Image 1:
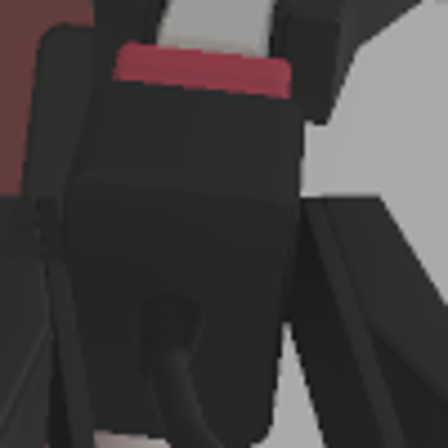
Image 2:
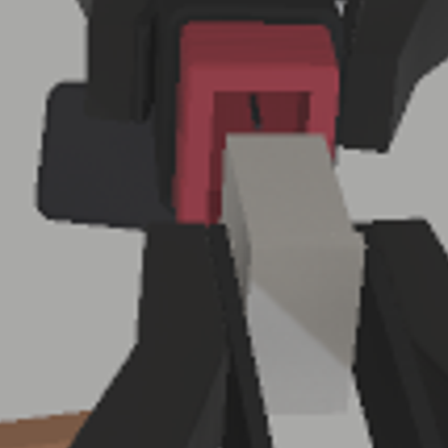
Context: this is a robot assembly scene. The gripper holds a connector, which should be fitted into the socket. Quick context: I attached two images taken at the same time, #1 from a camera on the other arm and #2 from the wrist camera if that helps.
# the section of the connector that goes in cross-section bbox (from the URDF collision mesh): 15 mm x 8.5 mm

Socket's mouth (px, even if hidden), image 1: (196, 157)
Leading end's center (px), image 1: (203, 115)
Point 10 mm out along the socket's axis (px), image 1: (204, 100)
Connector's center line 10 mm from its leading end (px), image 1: (216, 64)
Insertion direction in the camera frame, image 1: [-0.17, 0.52, -0.83]
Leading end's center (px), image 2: (268, 206)
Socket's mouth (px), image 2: (257, 163)
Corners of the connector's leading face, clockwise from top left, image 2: (225, 133), (322, 132), (309, 275), (216, 277)
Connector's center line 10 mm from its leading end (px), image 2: (284, 267)
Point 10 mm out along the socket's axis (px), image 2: (266, 219)
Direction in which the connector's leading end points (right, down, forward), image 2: [-0.07, -0.54, 0.84]
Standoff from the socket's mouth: 10.9 mm
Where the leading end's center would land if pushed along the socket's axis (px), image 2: (258, 145)
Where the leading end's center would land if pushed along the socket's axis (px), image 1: (193, 177)
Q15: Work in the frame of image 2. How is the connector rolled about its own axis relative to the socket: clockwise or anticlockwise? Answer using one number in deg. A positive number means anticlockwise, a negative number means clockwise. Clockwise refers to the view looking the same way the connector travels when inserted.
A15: 0
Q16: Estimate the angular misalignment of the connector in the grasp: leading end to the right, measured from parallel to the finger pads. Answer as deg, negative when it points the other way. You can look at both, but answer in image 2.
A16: 0
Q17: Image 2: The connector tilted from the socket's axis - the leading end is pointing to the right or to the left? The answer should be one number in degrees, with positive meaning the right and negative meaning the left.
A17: -2
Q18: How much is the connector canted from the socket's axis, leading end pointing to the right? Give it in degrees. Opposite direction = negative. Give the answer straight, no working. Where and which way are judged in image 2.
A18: -2
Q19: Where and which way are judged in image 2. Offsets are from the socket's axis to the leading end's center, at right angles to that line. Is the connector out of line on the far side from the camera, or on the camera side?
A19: On the camera side, 1.9 mm.
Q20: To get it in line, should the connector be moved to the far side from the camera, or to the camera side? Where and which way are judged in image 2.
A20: To the far side from the camera, 1.9 mm.
